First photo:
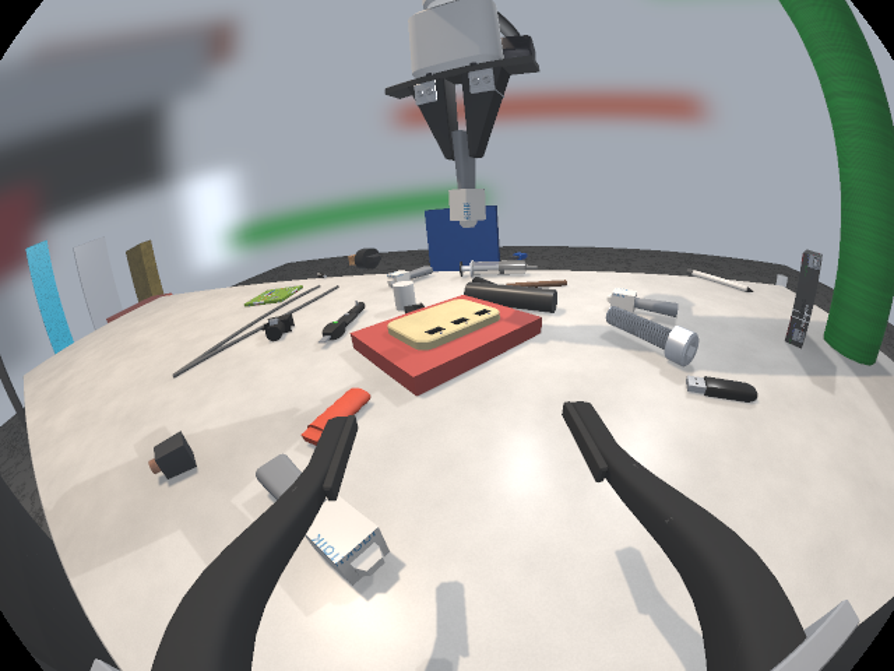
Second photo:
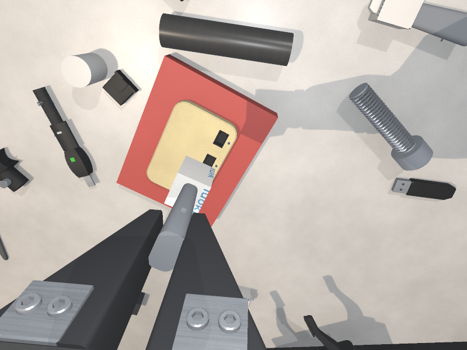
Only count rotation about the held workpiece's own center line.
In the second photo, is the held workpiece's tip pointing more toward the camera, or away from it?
Away
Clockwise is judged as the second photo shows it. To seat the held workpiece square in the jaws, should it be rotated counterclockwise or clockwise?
Counterclockwise
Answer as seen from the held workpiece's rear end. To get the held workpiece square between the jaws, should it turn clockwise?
No
